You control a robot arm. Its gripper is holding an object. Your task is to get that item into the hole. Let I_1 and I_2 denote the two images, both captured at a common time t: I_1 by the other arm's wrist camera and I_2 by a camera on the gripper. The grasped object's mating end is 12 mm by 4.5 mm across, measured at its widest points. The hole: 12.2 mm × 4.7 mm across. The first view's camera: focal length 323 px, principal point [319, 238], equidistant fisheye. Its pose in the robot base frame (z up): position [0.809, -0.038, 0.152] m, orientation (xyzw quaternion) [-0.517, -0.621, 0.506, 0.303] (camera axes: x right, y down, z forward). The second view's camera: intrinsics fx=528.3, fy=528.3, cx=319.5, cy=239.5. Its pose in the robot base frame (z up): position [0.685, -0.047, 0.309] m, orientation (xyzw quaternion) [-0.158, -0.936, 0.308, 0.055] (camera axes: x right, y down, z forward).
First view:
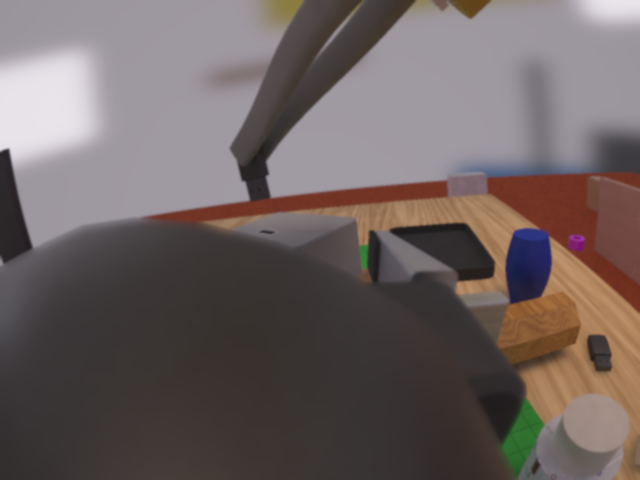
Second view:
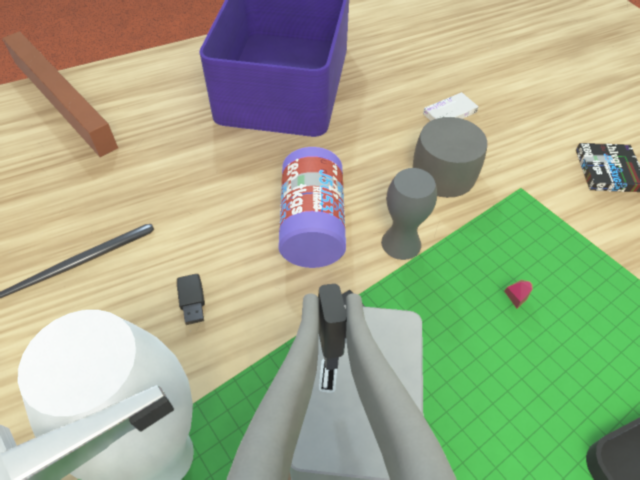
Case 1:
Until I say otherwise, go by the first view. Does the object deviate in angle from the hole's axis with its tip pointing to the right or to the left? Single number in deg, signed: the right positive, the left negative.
3
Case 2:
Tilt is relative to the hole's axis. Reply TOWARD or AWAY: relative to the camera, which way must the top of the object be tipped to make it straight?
TOWARD
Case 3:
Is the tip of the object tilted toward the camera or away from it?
toward
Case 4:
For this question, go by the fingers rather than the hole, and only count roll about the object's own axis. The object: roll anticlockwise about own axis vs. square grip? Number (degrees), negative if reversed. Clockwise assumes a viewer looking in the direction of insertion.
9
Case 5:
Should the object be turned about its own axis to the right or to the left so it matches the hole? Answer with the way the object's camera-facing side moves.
Left
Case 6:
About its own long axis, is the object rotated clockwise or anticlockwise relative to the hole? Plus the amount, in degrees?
Anticlockwise, 15°
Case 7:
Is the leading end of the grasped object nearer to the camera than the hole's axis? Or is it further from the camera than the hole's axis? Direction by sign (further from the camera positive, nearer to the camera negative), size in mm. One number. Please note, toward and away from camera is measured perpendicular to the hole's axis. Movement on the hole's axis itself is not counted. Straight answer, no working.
0
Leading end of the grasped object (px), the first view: [260, 199]
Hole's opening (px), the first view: [267, 232]
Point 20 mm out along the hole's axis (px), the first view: [260, 198]
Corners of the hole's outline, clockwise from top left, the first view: [257, 232], [263, 230], [277, 231], [270, 234]
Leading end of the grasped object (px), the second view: [329, 355]
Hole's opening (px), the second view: [328, 375]
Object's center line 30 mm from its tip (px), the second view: [332, 310]
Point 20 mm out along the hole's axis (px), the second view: [329, 354]
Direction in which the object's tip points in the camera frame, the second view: [-0.02, 0.67, 0.75]
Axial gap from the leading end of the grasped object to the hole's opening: 19 mm
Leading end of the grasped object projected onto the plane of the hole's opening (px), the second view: [328, 375]
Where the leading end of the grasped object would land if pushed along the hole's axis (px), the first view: [266, 232]
